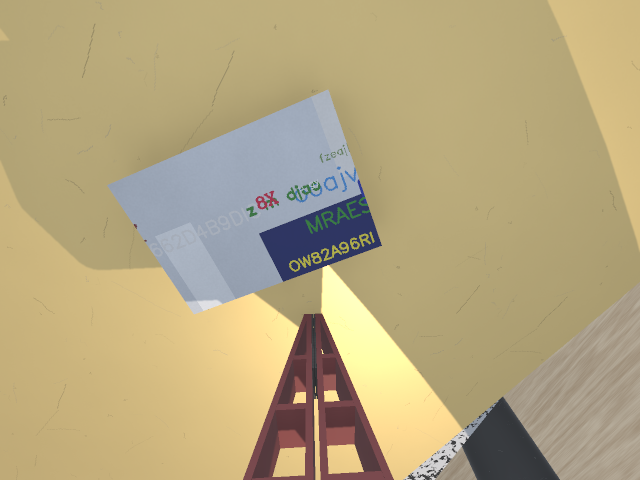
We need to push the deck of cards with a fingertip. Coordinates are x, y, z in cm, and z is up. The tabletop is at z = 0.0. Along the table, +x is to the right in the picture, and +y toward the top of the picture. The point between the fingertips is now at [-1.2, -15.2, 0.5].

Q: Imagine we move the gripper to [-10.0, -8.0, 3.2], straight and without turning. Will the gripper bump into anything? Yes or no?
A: Yes

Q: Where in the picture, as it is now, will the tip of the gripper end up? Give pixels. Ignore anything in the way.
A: [43, 206]

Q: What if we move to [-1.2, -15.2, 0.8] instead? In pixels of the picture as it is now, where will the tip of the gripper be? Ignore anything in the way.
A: [314, 330]

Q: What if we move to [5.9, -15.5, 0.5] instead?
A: [451, 329]

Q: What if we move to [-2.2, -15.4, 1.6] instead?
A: [292, 346]
